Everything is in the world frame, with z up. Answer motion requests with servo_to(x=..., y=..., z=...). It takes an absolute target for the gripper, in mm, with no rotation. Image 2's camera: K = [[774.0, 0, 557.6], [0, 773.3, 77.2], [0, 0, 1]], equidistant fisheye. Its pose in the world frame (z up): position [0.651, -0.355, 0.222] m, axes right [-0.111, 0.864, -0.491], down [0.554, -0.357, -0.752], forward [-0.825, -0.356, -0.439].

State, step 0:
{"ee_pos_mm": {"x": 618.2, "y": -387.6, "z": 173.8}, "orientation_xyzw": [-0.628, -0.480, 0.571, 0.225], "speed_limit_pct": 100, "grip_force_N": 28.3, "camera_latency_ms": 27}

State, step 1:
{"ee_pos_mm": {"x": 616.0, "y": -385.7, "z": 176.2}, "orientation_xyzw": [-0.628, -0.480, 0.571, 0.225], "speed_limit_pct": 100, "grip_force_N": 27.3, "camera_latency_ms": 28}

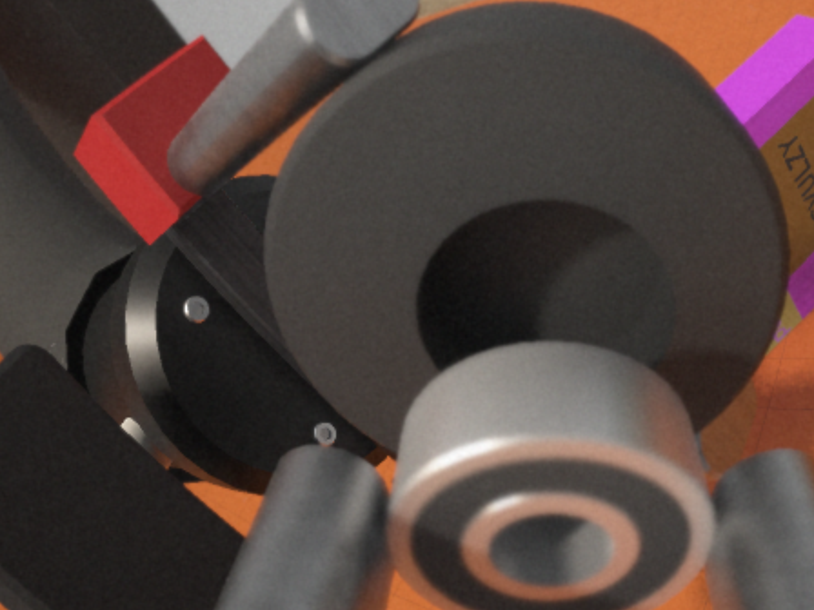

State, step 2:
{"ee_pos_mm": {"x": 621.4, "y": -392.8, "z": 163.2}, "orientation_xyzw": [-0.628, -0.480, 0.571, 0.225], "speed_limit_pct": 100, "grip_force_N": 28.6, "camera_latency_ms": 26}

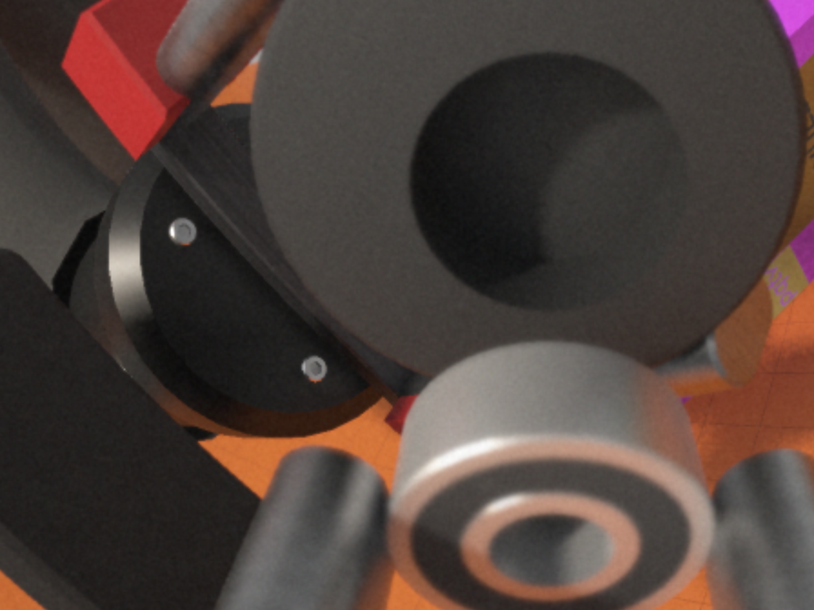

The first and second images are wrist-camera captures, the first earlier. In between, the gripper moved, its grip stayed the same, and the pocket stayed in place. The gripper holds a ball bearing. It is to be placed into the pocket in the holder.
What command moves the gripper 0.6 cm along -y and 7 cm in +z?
servo_to(x=621.4, y=-398.8, z=233.2)
